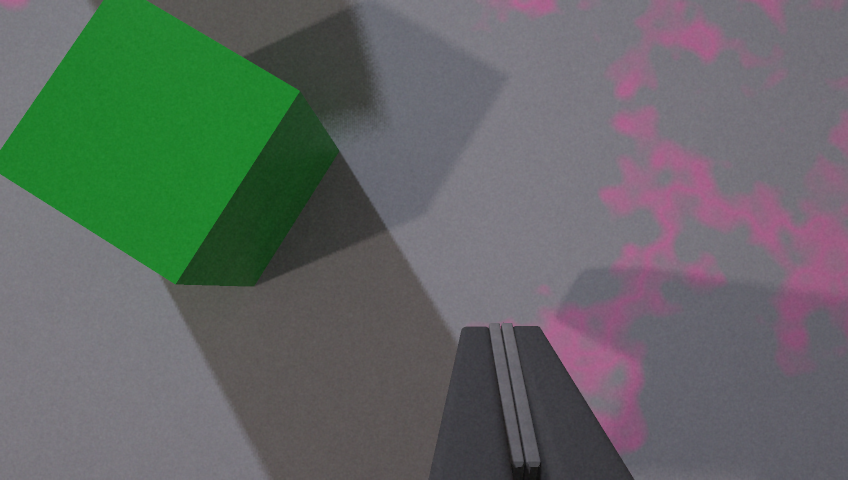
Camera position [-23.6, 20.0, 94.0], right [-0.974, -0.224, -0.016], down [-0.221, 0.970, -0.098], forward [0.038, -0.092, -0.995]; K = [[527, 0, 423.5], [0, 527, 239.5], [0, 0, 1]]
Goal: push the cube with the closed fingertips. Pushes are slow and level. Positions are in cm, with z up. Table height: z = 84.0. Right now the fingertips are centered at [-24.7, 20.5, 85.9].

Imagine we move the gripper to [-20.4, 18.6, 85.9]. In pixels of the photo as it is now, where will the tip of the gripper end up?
[258, 163]

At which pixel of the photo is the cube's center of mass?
[195, 157]

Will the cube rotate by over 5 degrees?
Yes
